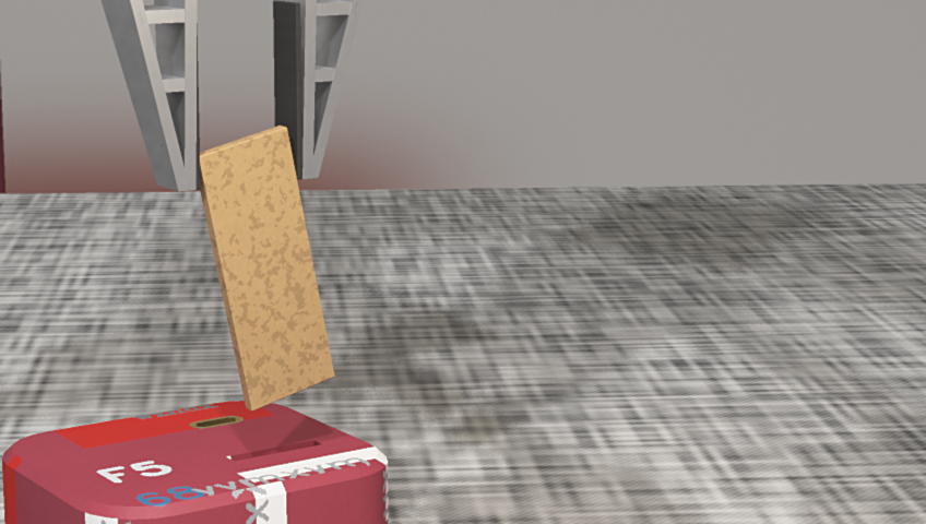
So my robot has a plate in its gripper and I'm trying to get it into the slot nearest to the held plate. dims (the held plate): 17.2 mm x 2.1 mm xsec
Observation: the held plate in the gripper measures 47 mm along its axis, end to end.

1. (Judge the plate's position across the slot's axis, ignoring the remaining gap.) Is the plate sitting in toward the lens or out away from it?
in
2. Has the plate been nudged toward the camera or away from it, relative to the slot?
Toward it
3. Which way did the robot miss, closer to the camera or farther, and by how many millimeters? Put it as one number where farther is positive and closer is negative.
-6.9 mm
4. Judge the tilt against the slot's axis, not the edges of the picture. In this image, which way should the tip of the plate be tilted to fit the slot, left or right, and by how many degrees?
Left, 9.8 degrees
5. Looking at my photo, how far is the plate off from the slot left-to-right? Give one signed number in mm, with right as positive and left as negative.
+2.9 mm
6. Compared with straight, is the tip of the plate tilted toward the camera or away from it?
The tip is tilted 8.4° away from the camera.
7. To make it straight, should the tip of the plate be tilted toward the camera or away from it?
The tip should be tilted 8.4° toward the camera.
